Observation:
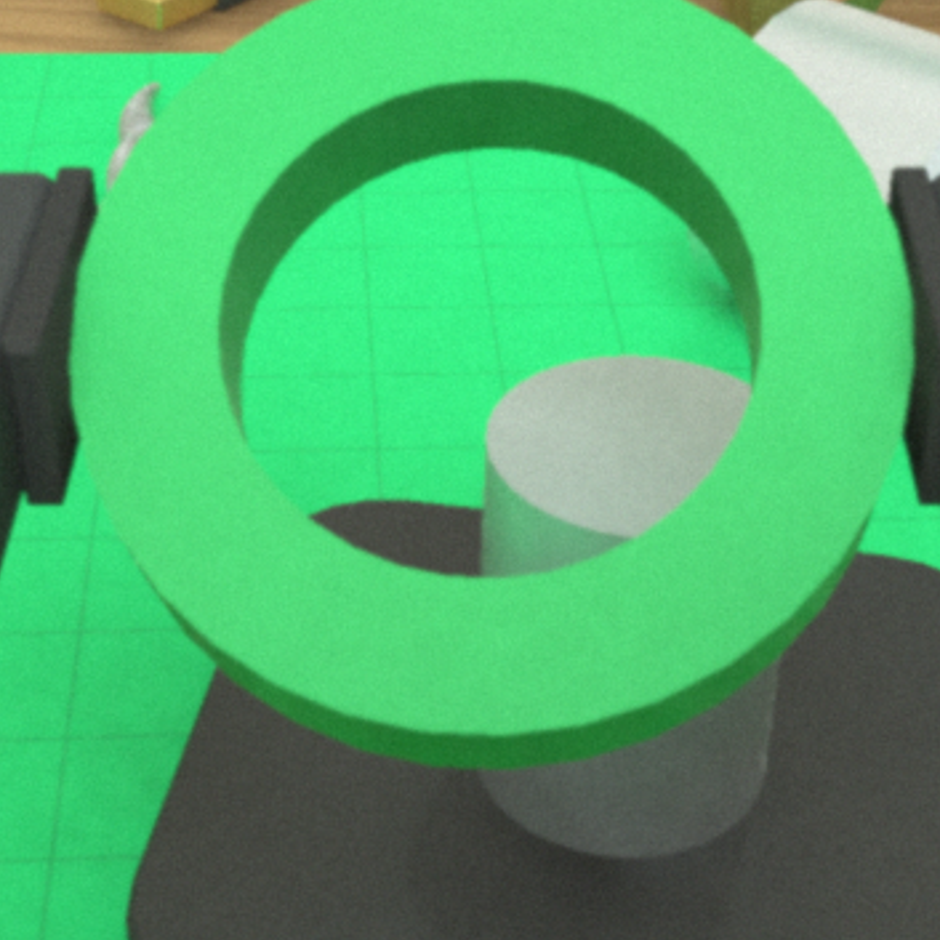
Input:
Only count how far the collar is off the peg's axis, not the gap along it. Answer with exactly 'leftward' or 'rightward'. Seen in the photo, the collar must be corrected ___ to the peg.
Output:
rightward
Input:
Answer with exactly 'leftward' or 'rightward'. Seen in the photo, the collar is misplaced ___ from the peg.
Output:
leftward
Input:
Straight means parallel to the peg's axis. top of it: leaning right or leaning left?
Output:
left
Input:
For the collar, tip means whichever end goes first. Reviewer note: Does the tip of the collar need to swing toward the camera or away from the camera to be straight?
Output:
The tip needs to swing 35° toward the camera.
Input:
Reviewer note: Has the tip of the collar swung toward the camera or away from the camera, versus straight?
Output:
The tip has swung 35° away from the camera.
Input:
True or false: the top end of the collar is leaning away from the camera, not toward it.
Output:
False
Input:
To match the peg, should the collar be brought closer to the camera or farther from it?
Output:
Farther
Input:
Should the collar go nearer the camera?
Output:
No
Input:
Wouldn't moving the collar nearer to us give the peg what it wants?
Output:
No
